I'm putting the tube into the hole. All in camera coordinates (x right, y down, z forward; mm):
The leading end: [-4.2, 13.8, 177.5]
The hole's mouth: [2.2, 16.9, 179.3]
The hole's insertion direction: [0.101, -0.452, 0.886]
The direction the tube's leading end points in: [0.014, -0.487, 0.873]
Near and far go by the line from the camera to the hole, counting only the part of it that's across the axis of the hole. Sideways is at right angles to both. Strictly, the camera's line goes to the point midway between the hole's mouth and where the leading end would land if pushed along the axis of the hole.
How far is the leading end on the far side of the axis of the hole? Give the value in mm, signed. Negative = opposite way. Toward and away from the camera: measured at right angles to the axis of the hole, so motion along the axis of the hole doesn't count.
-2.5
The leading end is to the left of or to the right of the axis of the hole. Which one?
left
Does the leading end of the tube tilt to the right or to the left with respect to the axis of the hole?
left
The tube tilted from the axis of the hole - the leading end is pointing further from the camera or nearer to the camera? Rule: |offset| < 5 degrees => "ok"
ok
